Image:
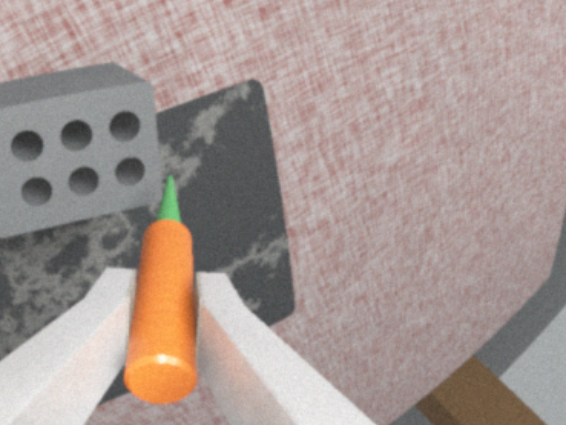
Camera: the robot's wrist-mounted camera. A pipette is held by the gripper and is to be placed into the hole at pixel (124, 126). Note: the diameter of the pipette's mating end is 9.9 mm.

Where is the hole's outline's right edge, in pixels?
[140, 124]
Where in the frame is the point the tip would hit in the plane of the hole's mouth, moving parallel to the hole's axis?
[161, 168]
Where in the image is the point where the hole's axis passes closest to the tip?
[132, 134]
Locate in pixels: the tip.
[170, 177]
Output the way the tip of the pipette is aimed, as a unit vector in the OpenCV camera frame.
[0.02, -0.47, 0.88]
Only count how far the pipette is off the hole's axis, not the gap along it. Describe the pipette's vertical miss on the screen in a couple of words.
Too far down
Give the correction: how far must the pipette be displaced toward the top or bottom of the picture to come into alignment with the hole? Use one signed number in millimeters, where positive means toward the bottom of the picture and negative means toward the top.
-20.3 mm
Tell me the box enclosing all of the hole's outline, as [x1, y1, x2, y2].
[109, 110, 140, 141]
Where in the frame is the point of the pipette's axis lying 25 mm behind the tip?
[168, 203]
